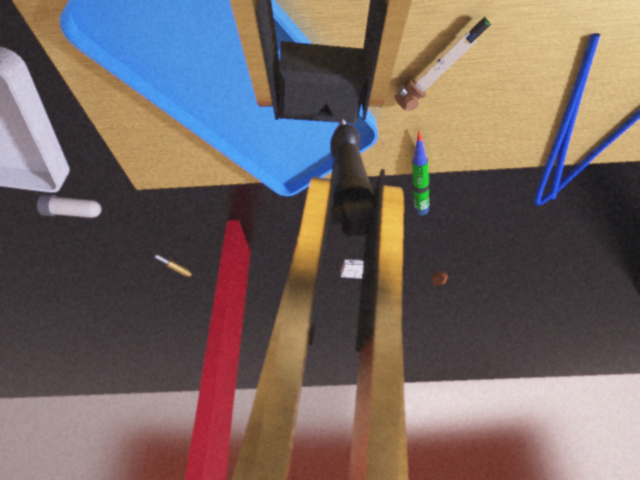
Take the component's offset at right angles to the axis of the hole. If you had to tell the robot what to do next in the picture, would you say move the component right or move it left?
I'd say move it left.

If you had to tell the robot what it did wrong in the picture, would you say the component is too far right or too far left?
I'd say it's too far right.

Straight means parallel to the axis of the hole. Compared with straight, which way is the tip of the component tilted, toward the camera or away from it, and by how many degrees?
Away from the camera, 7°

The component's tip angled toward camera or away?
away

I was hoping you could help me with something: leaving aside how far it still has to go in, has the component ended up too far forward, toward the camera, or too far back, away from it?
back

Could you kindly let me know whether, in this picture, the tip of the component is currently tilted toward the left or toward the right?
The tip is tilted toward the left.
